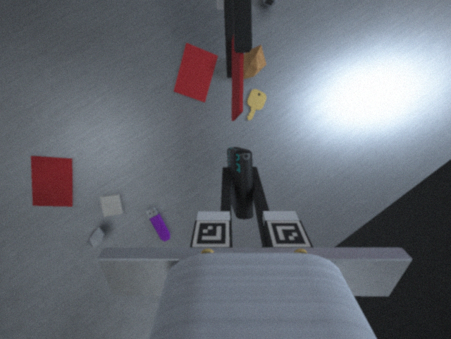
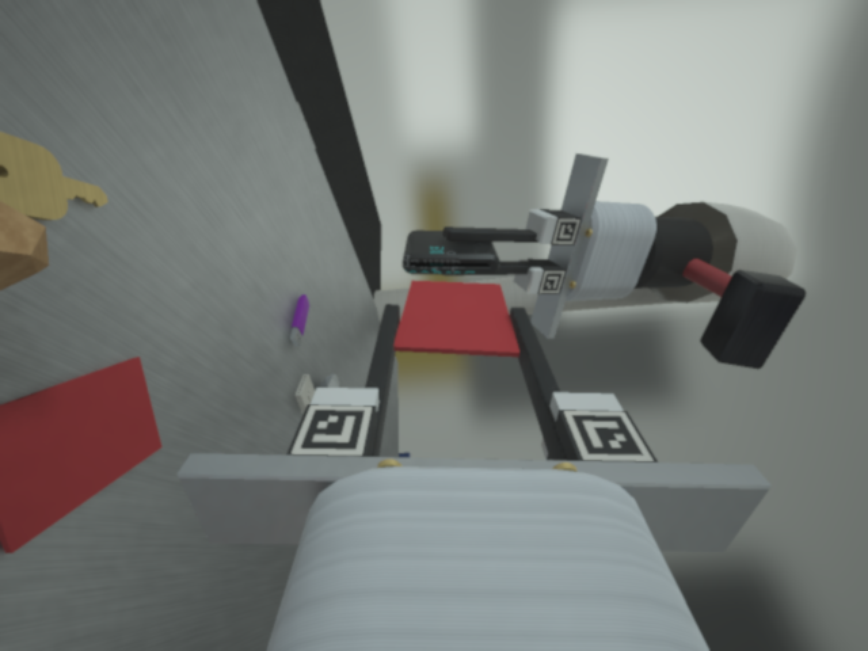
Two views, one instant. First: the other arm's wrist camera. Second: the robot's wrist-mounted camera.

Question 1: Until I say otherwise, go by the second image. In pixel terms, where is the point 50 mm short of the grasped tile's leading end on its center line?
(455, 333)
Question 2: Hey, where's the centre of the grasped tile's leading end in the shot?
(455, 284)
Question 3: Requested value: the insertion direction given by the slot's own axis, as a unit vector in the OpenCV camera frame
[0.00, -0.51, 0.86]
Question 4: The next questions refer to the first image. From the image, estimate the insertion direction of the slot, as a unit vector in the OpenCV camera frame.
[0.04, 0.99, 0.16]
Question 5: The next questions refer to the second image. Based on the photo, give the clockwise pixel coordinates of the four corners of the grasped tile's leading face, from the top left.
(411, 280), (500, 283), (499, 288), (411, 284)
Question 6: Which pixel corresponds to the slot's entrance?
(449, 265)
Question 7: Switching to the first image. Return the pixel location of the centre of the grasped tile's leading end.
(236, 117)
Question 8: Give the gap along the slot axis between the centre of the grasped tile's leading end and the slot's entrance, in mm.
22.5 mm
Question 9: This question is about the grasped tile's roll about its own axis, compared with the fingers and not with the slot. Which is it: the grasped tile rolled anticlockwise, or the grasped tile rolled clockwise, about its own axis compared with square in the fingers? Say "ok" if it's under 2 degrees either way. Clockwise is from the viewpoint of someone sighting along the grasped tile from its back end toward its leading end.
ok
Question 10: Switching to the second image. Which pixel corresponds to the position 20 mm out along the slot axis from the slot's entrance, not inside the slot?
(451, 280)
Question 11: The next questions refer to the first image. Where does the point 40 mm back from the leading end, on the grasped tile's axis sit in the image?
(236, 58)
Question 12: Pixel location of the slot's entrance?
(238, 148)
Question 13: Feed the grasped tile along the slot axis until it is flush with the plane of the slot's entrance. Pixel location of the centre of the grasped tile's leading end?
(237, 148)
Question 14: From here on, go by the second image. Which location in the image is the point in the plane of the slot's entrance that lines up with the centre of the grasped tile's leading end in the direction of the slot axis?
(453, 266)
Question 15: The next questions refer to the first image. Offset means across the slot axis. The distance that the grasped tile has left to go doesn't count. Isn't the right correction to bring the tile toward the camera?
No
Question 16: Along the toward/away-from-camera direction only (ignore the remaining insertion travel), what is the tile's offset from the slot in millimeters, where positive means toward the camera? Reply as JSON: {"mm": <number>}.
{"mm": 2.3}
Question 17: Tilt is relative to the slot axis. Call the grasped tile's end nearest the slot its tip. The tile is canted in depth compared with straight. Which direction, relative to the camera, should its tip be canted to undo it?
Away from the camera
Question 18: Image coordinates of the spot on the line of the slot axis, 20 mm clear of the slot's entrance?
(237, 121)
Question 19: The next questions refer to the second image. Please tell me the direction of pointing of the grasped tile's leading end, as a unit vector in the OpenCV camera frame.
[0.05, -0.46, 0.88]
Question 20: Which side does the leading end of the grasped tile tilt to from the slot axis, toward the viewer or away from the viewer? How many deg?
Away, 3 degrees
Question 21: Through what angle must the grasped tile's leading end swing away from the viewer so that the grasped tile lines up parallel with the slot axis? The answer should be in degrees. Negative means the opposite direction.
-3
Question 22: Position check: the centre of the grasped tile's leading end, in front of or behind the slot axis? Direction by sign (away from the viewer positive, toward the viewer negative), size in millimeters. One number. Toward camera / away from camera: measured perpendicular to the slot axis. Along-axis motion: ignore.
1.2
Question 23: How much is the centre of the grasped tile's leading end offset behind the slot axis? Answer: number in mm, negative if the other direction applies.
1.2
